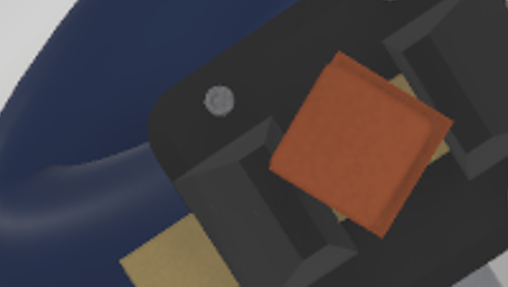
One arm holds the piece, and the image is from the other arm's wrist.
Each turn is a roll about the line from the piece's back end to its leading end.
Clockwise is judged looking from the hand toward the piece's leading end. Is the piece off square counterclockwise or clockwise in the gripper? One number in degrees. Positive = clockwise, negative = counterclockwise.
25.8
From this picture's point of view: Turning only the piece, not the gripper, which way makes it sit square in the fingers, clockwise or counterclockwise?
Clockwise
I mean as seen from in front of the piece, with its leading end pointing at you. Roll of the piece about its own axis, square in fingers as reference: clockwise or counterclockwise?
Counterclockwise
